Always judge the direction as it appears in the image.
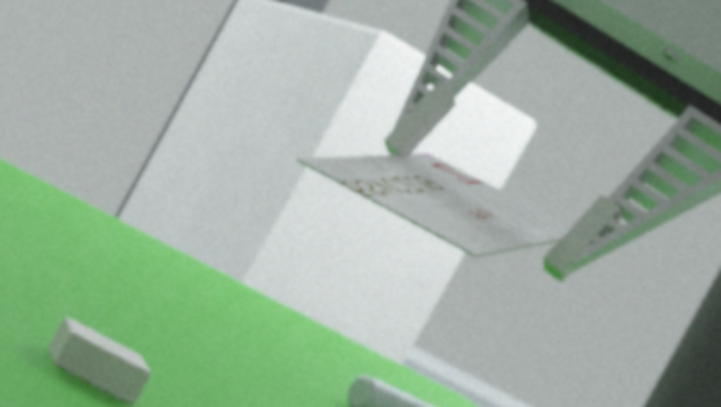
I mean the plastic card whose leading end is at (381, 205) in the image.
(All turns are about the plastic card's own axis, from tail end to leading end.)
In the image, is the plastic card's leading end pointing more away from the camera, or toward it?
Toward
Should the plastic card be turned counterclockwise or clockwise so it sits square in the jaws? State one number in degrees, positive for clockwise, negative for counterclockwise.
10
